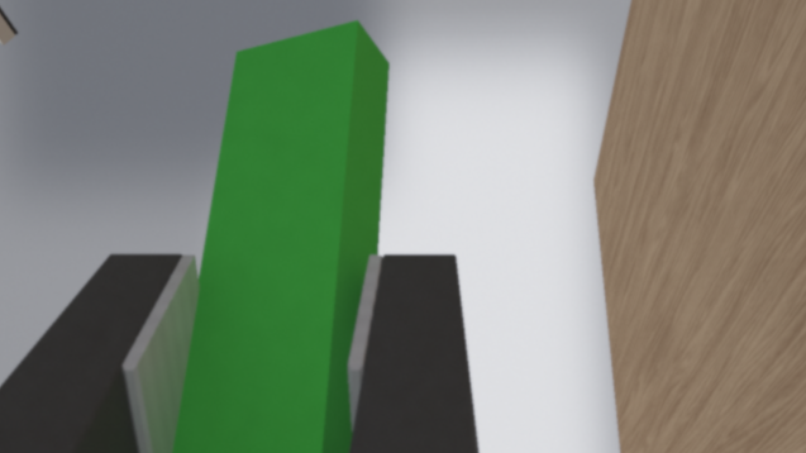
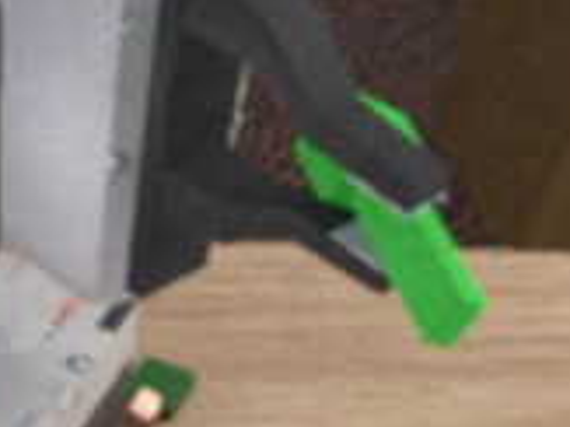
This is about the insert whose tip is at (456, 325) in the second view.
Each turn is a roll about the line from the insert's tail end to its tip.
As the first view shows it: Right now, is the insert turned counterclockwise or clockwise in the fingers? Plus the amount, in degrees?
21° counterclockwise
